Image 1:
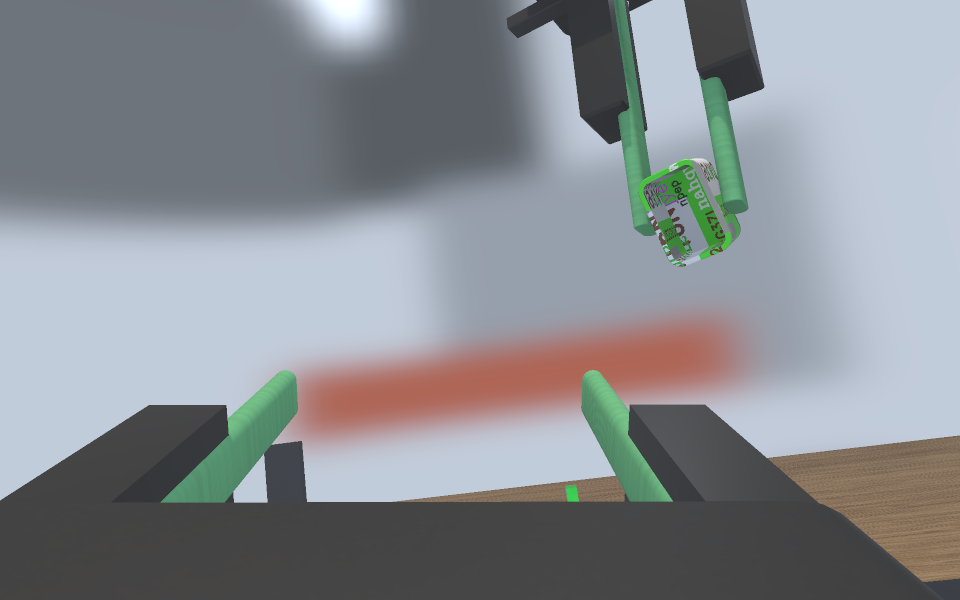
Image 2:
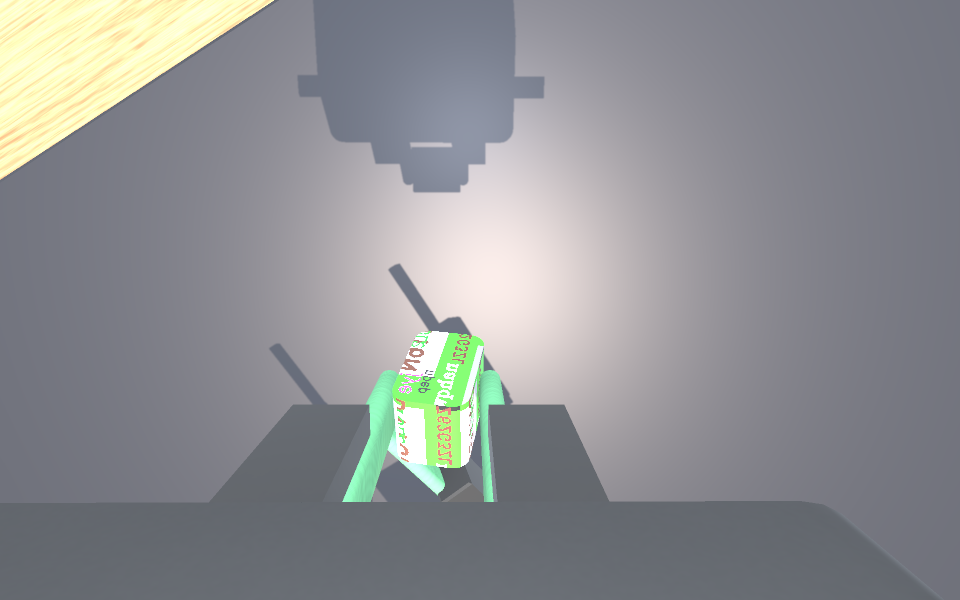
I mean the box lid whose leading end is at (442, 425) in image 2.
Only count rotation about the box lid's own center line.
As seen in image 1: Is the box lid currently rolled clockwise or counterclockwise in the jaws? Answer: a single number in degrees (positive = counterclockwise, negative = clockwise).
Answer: 10
